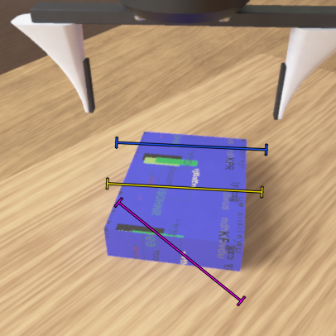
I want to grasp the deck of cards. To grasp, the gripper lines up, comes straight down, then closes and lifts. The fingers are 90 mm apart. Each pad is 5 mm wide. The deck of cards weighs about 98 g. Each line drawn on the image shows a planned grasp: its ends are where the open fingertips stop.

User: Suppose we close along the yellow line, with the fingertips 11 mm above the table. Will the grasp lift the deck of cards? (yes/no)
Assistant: yes
